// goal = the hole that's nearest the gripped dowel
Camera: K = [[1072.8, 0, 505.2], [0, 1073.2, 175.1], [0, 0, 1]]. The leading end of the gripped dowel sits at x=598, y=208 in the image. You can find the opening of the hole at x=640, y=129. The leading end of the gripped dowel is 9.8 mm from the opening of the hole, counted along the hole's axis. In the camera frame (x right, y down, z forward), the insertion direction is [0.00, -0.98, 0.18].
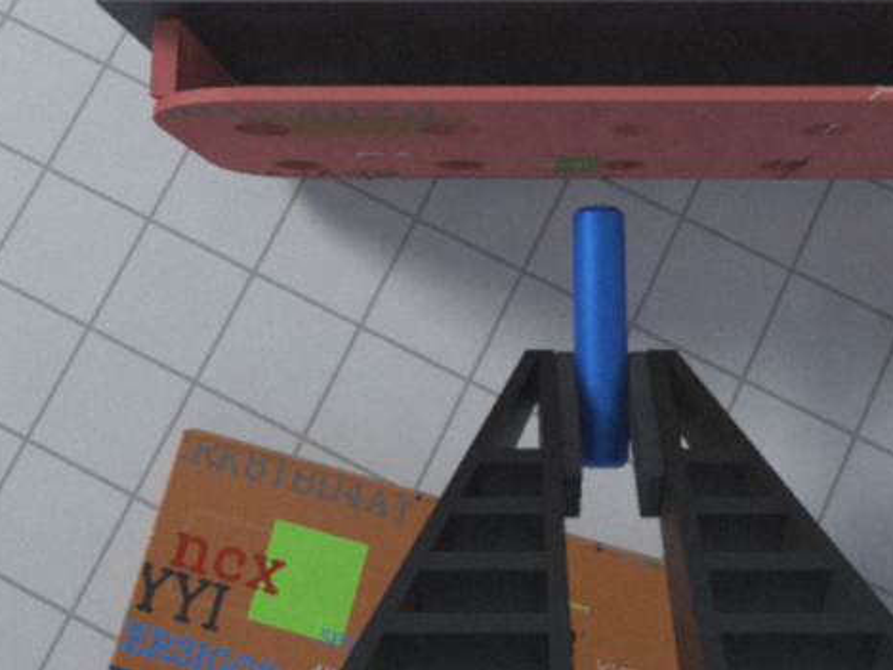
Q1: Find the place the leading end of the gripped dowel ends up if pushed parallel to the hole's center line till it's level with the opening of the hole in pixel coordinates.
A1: x=597, y=134

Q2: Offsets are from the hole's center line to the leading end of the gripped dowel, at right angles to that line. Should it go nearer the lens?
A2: Yes

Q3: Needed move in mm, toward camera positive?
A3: 2.1 mm

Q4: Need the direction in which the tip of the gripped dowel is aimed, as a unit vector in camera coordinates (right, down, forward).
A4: [0.00, -0.98, 0.18]

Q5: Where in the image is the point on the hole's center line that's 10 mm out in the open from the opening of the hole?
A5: x=642, y=206

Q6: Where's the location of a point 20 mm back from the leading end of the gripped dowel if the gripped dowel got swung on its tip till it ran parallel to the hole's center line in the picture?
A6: x=600, y=366

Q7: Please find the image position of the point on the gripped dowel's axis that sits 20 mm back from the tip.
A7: x=600, y=366

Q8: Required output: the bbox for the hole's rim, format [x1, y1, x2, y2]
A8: [611, 123, 670, 135]

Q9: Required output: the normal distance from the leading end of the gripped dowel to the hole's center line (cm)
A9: 0.60
